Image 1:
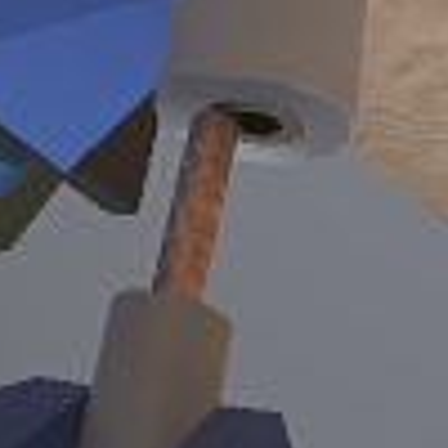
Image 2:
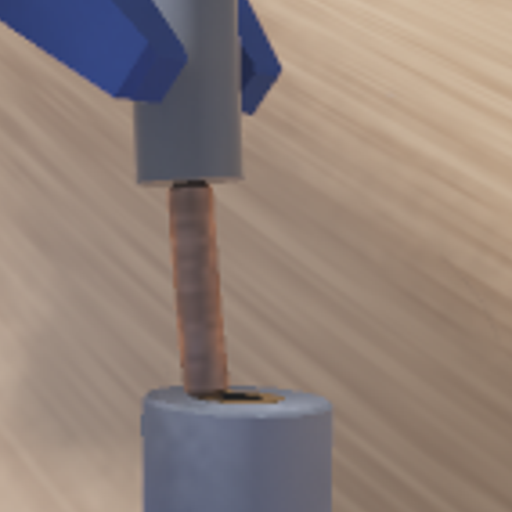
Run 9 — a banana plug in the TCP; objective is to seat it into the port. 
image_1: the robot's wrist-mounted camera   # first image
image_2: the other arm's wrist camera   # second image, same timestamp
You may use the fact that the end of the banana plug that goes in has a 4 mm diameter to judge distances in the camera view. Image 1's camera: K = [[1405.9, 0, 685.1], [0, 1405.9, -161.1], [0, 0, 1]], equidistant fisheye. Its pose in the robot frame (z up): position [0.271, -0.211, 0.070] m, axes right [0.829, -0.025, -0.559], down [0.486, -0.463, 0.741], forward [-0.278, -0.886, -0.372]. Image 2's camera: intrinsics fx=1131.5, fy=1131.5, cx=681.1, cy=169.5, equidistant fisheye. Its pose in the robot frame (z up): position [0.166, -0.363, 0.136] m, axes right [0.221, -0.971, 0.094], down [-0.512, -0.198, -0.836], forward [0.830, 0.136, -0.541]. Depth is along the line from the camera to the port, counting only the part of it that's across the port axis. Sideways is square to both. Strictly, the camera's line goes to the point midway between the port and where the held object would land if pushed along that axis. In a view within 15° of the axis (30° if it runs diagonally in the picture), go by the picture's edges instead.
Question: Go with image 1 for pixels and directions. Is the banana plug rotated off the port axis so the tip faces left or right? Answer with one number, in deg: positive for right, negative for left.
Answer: 5

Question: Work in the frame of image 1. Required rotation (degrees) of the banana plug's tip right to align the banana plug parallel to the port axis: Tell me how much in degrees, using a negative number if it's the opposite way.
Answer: -5

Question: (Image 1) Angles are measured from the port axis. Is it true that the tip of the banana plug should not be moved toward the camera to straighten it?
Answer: No

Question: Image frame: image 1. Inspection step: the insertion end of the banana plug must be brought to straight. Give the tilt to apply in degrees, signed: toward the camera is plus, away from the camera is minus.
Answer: 5°
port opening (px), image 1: (253, 123)
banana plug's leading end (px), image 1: (217, 118)
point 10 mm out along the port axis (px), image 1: (240, 236)
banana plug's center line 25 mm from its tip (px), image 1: (154, 403)
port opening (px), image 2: (237, 397)
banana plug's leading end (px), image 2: (207, 395)
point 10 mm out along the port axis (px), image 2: (240, 281)
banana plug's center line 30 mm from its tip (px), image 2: (184, 41)
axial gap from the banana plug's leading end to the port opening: 0 mm
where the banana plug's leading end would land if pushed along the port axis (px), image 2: (207, 398)
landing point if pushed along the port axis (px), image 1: (217, 115)
